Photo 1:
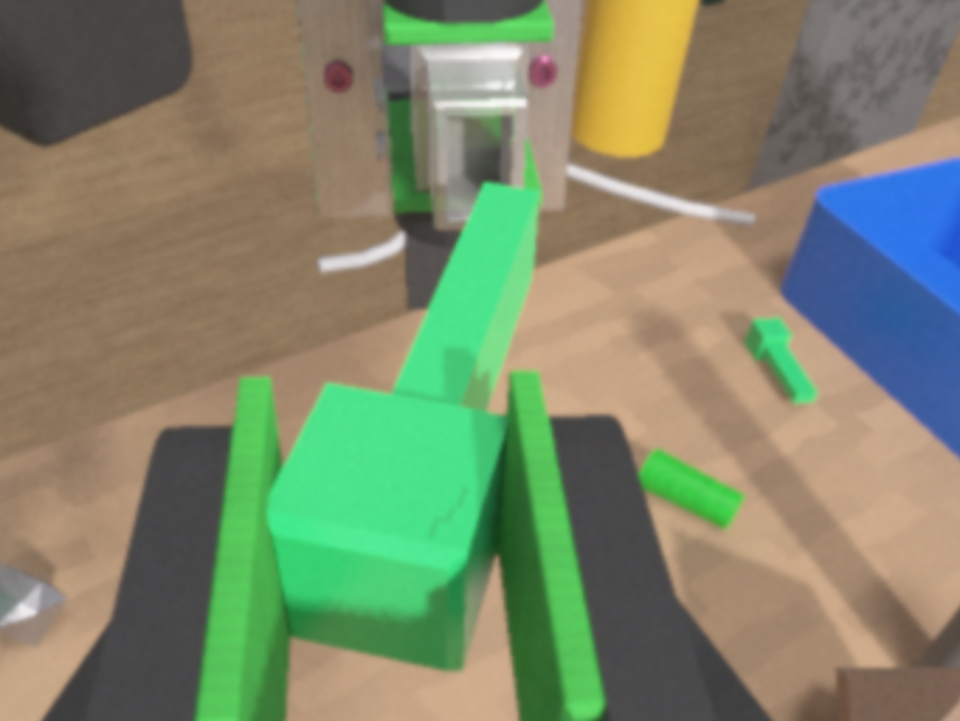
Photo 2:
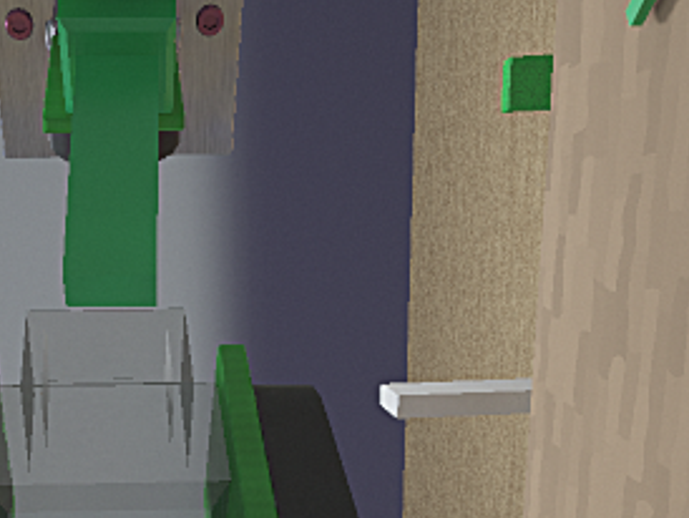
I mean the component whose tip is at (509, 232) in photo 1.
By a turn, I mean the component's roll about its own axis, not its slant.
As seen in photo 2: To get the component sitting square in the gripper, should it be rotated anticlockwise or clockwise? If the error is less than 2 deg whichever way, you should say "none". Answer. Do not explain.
none
